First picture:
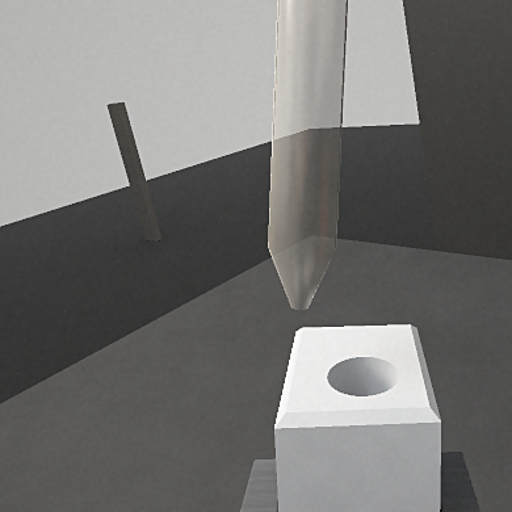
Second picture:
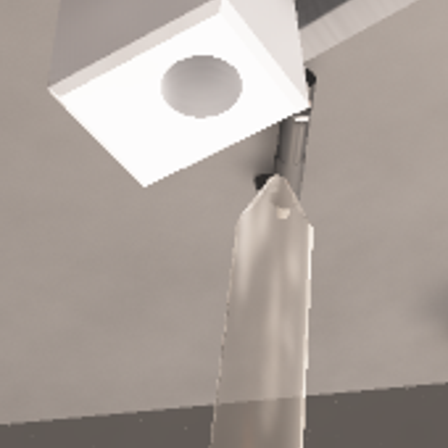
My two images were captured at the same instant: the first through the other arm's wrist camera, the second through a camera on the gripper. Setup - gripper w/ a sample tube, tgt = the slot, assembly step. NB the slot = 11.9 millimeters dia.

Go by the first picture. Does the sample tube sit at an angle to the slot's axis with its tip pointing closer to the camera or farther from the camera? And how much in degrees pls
closer, 6°

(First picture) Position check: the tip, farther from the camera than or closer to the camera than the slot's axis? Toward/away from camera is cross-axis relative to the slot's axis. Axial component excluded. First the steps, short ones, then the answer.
The first picture: tip at (299,307), slot at (363,375)
The second picture: tip at (278,181), slot at (201,87)
Let g be the gap along the axis, d the offset away from the first picture's camera, and s the offset to the right in the first picture
s ≈ -9.6 mm
In the first picture it looks 9.7 mm out along the axis: 0.86 g + 0.51 d + 0.03 s = 9.7
In the second picture it looks 10.1 mm across the axis (right is positive): -0.82 d - 0.57 s = 10.1
Solving: g = 15.0 mm, d = -5.6 mm
Answer: closer

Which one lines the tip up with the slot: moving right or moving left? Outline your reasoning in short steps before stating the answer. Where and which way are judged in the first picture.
Tip at (299,307), slot at (363,375)
Gap along the axis ≈ 15.0 mm
Pushed straight in, it lands at (303,399)
Its miss has a component of 60.4 px left
Scale that way ≈ 6.32 px/mm
Offset = 60.4 / 6.32 = 9.6 mm
Answer: right

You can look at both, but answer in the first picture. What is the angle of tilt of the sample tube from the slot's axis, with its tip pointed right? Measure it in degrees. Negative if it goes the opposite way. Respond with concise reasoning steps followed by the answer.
Tip at (299,307)
30 mm back along its center line: (308,102)
If it were straight, that would be at (291,102)
The difference has a component of 15.6 px right
At about 7.19 px/mm, that's 15.6 / 7.19 = 2.2 mm
Its rear end leans asin(2.2 / 30) = 4° that way, so its tip points left
Answer: -4

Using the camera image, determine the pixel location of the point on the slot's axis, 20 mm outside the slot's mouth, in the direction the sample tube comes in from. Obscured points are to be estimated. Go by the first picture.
(361,259)

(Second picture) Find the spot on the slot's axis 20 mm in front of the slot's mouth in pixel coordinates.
(204,186)

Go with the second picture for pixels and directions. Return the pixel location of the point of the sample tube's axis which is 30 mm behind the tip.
(262,368)

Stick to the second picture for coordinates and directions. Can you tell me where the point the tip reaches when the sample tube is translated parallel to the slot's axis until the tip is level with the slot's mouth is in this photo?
(270,109)

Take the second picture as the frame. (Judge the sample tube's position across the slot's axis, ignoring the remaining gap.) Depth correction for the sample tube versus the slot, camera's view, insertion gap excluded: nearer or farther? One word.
nearer

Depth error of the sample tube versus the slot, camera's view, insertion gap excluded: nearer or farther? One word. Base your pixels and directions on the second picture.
farther
